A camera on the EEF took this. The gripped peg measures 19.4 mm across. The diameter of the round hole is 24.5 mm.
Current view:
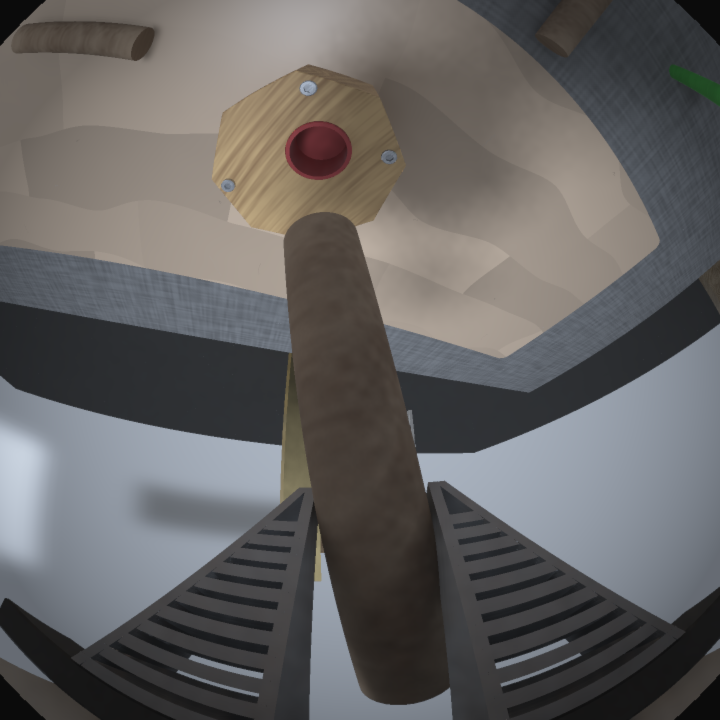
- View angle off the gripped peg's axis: 43°
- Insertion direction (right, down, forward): [-0.03, -0.87, 0.49]
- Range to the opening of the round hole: 13.5 cm
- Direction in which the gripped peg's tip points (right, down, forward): [-0.19, -0.90, 0.39]
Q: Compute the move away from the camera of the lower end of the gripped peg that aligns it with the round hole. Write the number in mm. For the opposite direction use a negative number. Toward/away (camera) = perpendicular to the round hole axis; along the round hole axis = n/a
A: 0
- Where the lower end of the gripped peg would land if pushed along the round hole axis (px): (330, 154)
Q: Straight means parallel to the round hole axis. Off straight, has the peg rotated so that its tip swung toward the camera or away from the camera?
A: Toward the camera
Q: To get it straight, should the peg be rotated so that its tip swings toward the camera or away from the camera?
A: Away from the camera
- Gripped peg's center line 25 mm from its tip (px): (335, 320)
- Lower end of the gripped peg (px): (320, 241)
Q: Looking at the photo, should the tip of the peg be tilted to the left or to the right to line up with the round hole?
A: To the right.
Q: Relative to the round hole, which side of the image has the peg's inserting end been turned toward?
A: Left
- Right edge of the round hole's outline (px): (346, 156)
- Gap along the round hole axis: 64 mm
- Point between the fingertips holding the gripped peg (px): (372, 493)
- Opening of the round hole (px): (318, 152)
